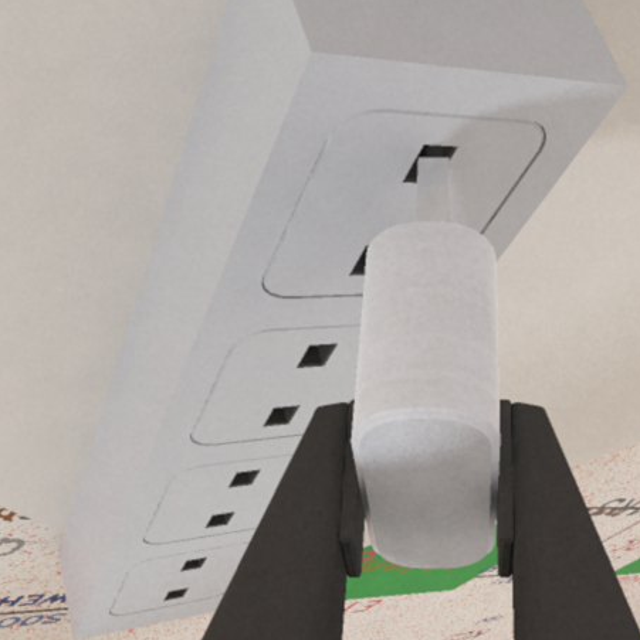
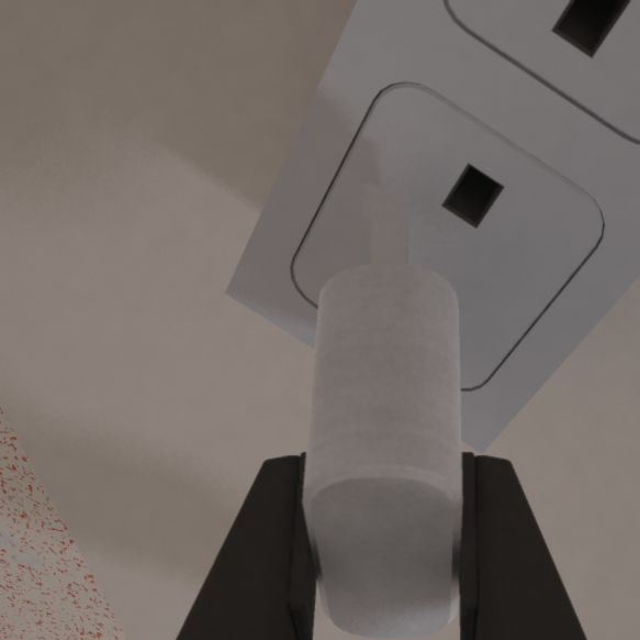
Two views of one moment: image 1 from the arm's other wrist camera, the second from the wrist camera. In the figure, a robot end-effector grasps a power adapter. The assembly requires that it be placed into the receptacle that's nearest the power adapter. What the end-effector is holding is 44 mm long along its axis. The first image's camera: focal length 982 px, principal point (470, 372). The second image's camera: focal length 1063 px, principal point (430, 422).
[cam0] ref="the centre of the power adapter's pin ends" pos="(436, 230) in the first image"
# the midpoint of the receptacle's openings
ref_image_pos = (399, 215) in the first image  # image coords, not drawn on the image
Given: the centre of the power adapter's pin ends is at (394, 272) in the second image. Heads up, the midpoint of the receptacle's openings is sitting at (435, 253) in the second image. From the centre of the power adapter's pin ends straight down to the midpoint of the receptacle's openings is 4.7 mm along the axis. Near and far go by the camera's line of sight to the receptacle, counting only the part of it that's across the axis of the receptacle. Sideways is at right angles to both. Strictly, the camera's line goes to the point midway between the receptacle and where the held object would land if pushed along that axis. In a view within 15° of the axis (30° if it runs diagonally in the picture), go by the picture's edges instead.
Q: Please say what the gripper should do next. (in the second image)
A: Swing the power adapter's back end 21.6° to the left, pivoting on its tip. Roll it 25.0° clockwise, as seen from its back end. Move the power adapter 3.3 mm to the right and 2.5 mm toward the viewer. Then push it straight in.
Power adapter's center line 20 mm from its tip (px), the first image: (433, 342)
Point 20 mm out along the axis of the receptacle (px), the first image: (443, 331)
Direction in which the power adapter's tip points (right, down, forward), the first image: [0.00, -0.81, 0.58]
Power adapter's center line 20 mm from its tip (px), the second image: (391, 393)
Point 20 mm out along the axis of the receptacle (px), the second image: (381, 344)
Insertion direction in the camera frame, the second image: [0.33, -0.66, 0.68]
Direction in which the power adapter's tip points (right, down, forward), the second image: [0.00, -0.81, 0.58]
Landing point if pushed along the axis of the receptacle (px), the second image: (406, 252)
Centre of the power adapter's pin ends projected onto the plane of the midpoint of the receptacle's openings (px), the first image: (426, 204)
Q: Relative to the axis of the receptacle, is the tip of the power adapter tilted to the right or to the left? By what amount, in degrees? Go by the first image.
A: 16.7° right
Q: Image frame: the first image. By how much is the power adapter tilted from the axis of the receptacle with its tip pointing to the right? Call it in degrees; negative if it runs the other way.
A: 16.7
